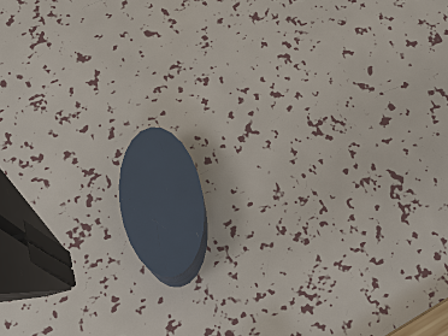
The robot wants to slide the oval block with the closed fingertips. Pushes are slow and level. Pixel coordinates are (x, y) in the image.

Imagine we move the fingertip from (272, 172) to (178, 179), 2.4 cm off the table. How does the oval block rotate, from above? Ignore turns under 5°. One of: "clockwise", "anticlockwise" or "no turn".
anticlockwise
